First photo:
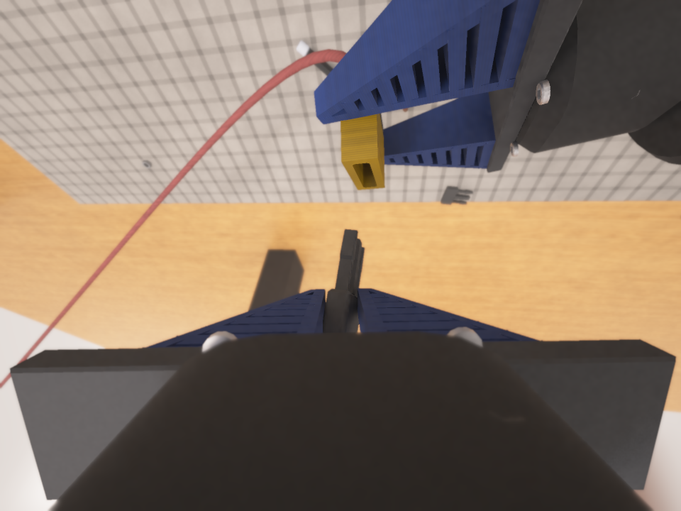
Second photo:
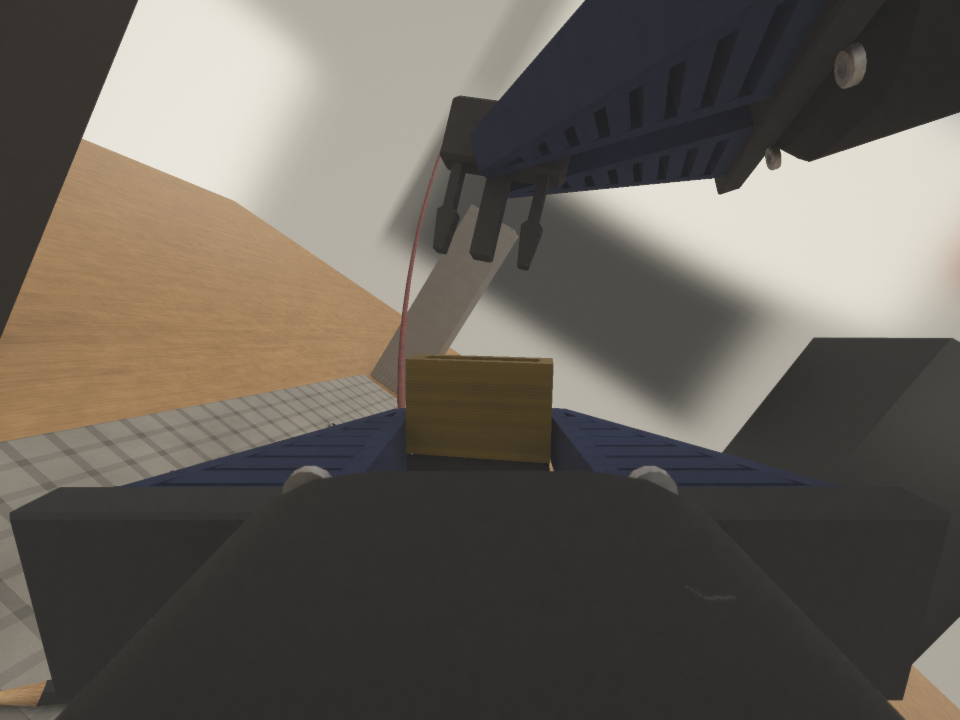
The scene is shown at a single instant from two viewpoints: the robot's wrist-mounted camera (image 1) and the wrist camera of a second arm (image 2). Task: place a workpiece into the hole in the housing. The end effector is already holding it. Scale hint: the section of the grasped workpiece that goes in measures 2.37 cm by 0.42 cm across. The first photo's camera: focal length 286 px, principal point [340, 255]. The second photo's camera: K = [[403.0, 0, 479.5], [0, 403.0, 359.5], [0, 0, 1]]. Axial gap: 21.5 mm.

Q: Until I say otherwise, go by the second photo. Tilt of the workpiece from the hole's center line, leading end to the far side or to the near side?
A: Near side

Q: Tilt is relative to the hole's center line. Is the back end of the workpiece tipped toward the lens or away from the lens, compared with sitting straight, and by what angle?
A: Away from the lens, 6°

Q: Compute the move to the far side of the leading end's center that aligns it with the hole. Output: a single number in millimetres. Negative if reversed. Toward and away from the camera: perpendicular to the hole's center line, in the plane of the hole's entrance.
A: -4.4

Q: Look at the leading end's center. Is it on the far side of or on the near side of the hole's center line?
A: Far side

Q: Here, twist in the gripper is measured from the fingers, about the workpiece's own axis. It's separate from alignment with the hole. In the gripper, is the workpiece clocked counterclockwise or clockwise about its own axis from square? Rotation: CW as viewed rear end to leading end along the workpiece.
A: Counterclockwise
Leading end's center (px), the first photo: [355, 239]
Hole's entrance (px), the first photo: [366, 176]
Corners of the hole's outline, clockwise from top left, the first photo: [352, 164], [369, 162], [377, 186], [363, 187]
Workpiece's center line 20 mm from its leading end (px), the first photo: [346, 297]
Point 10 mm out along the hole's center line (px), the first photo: [366, 205]
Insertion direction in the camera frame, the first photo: [-0.02, -1.00, 0.06]
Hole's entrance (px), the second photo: [481, 358]
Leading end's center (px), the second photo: [480, 259]
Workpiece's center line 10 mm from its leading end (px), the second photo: [491, 214]
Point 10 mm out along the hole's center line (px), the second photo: [482, 311]
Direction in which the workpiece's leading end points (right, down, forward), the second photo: [-0.23, 0.97, 0.01]
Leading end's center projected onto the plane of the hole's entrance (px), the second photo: [479, 356]
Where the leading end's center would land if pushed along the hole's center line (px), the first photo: [354, 179]
